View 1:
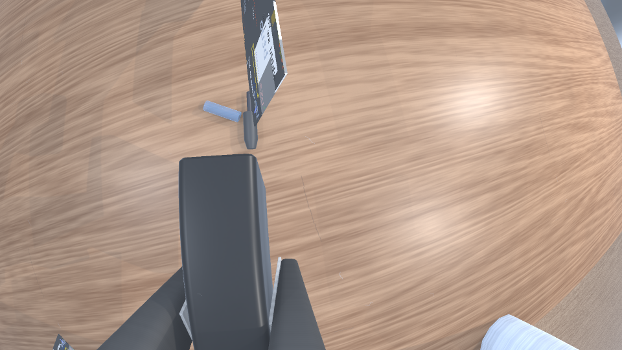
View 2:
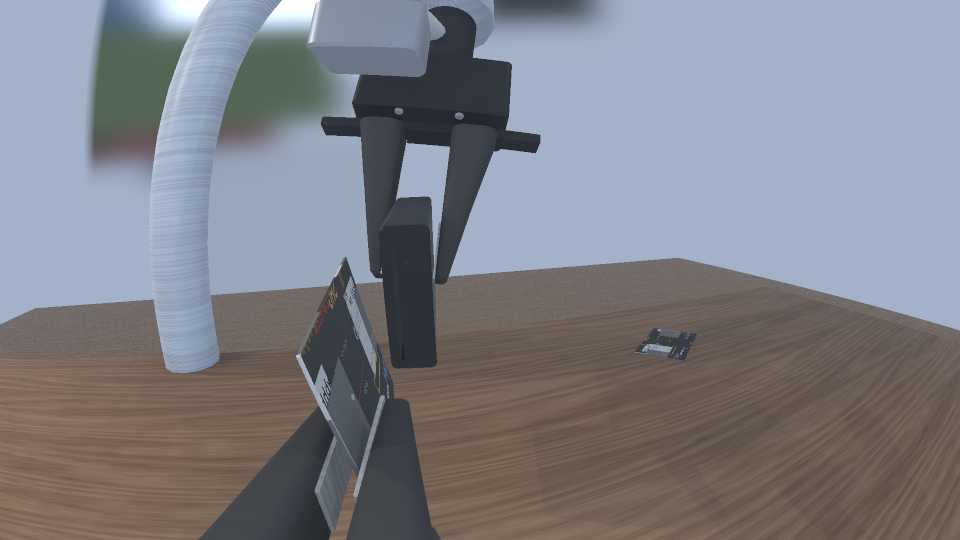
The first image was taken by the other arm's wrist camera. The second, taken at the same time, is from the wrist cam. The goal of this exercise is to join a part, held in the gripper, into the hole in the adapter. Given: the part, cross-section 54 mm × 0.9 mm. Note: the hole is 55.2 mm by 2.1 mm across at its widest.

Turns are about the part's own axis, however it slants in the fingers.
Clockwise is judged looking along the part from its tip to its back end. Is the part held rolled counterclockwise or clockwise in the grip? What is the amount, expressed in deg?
clockwise, 16 degrees
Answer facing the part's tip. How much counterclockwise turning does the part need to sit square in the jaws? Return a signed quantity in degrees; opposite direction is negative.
16
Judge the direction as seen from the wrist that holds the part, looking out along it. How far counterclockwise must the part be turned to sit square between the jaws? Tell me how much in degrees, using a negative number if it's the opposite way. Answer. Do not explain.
-16
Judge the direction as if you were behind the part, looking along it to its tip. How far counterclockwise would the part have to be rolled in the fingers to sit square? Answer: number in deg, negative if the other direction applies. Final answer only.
-16
